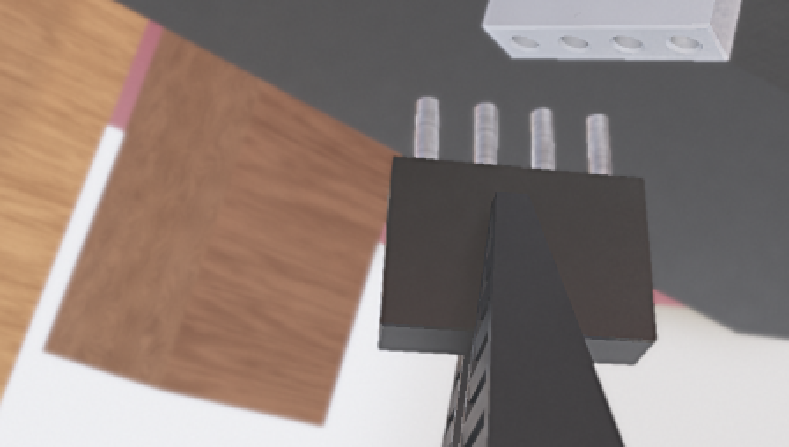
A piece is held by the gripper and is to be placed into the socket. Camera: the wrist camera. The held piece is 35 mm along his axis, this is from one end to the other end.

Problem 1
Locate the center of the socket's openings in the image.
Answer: (600, 44)
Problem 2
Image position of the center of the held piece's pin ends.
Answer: (514, 112)
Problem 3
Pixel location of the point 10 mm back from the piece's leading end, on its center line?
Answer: (514, 173)
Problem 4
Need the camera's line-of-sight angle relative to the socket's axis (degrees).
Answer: 65 deg
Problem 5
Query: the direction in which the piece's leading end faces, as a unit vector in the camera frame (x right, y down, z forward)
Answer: [0.00, -0.87, 0.49]
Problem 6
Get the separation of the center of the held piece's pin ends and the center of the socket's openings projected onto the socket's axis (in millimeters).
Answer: 11 mm
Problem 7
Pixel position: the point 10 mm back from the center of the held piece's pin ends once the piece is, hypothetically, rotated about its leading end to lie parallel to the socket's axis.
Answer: (496, 178)
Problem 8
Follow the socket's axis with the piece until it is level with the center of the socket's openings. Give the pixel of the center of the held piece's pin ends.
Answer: (532, 42)
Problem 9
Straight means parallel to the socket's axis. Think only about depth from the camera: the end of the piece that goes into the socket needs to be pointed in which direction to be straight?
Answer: Toward the camera
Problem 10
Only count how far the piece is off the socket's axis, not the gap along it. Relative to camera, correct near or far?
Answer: Near
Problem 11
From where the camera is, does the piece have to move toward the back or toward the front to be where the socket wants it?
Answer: front
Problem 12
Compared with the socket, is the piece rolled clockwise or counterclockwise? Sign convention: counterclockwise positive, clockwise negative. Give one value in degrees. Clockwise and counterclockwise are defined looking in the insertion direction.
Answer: -36
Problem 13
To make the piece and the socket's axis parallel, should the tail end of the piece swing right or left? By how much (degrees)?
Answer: left, 13 deg
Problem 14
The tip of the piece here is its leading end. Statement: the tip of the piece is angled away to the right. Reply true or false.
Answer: false
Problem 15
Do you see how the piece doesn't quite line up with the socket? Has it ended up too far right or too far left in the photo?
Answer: It's ended up too far left.
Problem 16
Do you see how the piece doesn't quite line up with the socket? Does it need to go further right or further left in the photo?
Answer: It needs to go further right.
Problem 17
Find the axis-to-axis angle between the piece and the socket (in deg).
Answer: 20 deg
